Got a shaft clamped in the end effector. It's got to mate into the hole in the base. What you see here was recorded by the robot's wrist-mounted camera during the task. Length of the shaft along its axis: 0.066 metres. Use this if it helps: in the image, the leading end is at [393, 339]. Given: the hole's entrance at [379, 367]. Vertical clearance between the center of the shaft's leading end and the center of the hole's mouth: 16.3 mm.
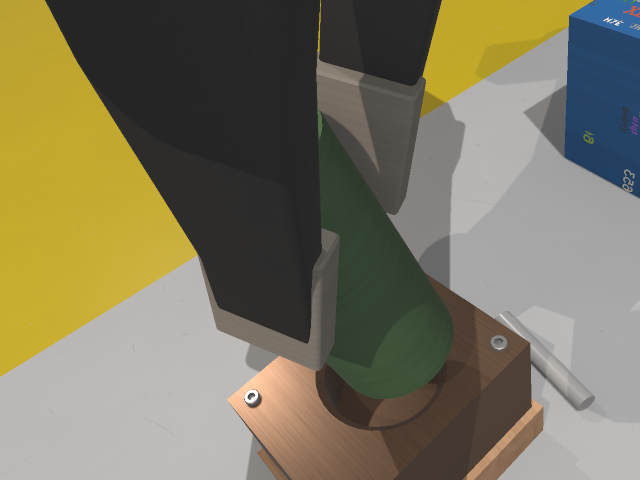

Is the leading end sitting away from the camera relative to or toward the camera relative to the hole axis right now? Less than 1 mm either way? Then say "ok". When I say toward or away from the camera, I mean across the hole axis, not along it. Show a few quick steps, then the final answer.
Leading end at [393, 339], hole at [379, 367]
Gap along the axis ≈ 16.3 mm
Pushed straight in, it lands at [403, 374]
Its miss has a component of 13.8 px toward the camera
Scale that way ≈ 3.27 px/mm
Offset = 13.8 / 3.27 = 4.2 mm
So: toward
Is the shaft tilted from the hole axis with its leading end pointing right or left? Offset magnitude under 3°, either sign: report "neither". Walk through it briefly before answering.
Leading end at [393, 339]
20 mm back along its center line: [357, 296]
If it were straight, that would be at [377, 289]
The difference has a component of 21.0 px left
At about 4.51 px/mm, that's 21.0 / 4.51 = 4.7 mm
Its tail end leans asin(4.7 / 20) = 14° that way, so its leading end points right
So: right
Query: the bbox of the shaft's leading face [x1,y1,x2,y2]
[337, 287, 453, 399]
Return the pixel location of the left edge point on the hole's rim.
[323, 385]
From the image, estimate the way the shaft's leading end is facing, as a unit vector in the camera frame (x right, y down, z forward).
[0.47, 0.59, 0.65]
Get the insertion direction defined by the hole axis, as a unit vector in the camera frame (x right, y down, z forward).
[0.25, 0.68, 0.69]
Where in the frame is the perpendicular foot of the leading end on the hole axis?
[367, 333]
